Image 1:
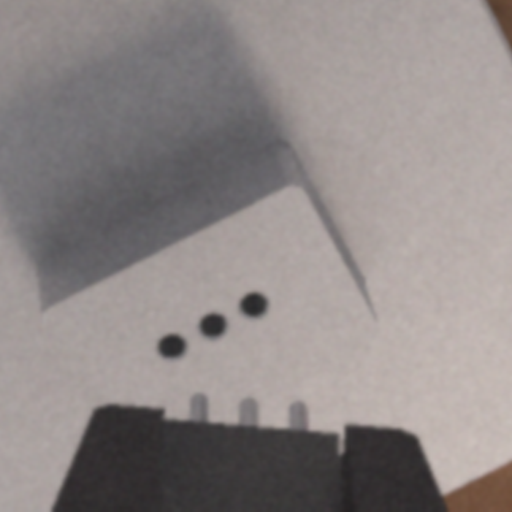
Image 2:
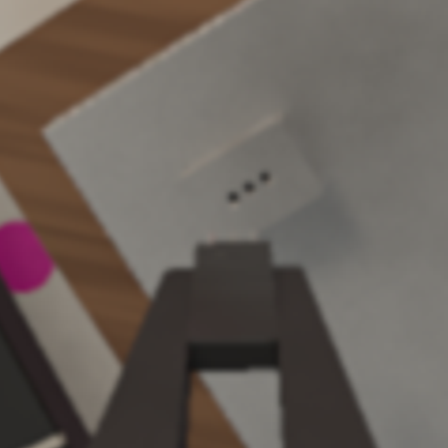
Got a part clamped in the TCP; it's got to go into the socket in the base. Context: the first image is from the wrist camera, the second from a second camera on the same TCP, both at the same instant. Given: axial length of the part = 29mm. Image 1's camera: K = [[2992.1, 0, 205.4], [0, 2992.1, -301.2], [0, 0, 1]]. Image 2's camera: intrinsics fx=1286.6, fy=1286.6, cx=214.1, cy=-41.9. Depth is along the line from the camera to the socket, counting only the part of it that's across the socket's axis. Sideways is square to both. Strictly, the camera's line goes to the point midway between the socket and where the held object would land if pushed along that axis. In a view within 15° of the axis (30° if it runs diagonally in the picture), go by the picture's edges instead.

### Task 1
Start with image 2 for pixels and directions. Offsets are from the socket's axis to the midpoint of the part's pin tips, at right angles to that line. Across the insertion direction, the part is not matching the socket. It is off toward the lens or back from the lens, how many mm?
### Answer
Back from the lens, 2.0 mm.
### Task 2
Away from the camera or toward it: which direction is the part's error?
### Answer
Away from the camera.
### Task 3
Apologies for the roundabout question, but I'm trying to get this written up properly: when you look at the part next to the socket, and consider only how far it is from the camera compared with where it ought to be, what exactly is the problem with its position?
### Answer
It's too far from the camera
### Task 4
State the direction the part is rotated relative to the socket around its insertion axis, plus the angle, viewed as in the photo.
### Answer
clockwise, 31.7°
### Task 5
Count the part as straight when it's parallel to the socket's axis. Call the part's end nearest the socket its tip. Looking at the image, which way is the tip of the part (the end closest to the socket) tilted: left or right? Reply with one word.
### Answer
left
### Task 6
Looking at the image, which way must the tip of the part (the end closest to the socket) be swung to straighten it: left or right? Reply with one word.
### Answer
right
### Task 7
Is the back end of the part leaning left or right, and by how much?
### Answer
Right, 8.6°
